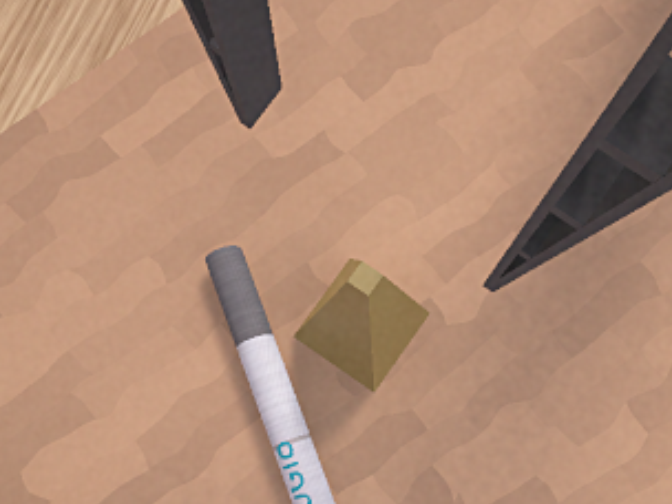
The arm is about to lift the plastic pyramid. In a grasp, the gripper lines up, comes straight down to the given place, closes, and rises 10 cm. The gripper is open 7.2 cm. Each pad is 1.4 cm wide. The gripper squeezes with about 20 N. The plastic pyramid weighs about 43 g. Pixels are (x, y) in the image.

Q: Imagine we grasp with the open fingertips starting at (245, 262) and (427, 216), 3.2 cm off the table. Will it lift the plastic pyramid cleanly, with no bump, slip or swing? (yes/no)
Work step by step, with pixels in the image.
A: Way in: clear.
Between the pads: nothing. They close 0.3 cm to the side of it.
Answer: no
